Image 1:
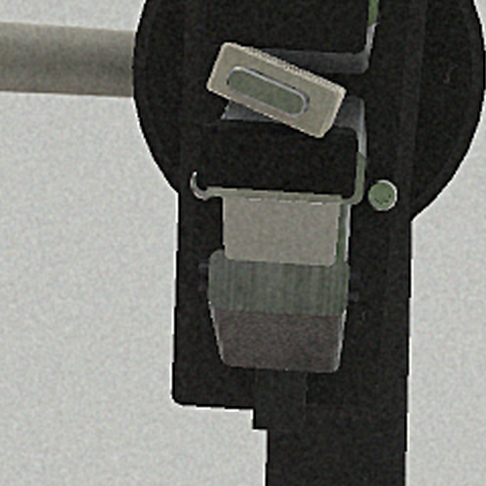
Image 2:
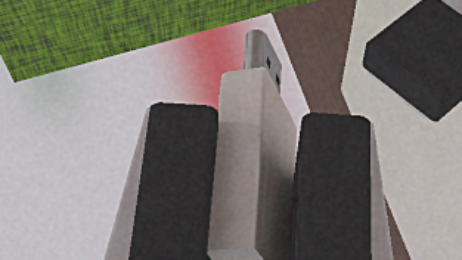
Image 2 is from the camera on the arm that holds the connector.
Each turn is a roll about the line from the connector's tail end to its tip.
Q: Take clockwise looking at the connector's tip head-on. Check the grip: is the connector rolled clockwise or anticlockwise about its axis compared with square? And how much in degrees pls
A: clockwise, 19.5°
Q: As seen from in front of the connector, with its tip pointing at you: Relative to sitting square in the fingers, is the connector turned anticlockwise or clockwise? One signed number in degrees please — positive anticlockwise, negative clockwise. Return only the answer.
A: -19.5
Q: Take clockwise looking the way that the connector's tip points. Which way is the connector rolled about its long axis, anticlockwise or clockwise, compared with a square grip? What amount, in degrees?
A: anticlockwise, 19.5°
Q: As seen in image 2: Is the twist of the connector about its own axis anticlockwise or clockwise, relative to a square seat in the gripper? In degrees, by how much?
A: anticlockwise, 19.5°
